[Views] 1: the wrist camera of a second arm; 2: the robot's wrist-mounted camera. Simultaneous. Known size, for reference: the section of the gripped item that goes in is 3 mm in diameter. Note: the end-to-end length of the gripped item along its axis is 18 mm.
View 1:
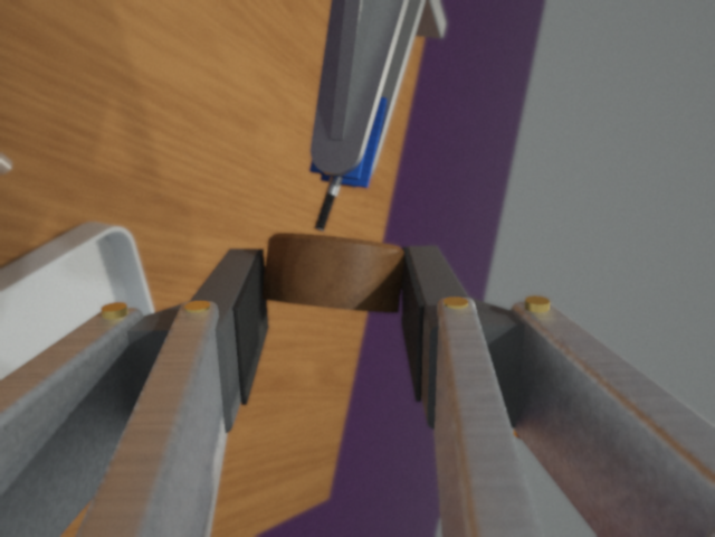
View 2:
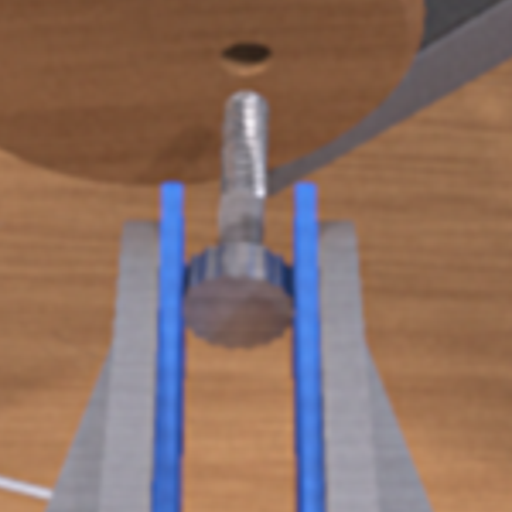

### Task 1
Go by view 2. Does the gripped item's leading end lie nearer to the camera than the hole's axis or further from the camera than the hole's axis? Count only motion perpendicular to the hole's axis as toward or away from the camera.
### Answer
further
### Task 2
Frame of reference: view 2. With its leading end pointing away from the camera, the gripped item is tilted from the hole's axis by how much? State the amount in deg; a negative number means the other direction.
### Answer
12
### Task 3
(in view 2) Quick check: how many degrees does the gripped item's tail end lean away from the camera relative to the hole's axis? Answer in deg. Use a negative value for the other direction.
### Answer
-12
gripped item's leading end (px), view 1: x=318, y=229
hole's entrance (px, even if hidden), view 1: x=328, y=239
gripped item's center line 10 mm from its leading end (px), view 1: x=331, y=191
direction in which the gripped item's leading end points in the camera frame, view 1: [-0.32, 0.95, -0.07]
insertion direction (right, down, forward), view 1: [-0.10, 0.99, -0.02]
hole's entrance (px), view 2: x=246, y=58
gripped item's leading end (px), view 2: x=246, y=107
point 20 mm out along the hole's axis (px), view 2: x=269, y=320
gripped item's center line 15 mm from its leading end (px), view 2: x=239, y=273
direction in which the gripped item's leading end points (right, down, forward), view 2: [0.04, -0.70, 0.72]
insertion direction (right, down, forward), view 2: [-0.07, -0.82, 0.56]
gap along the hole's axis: 2.0 mm
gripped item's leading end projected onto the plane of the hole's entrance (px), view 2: x=244, y=83
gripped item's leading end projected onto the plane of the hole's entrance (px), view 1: x=317, y=238
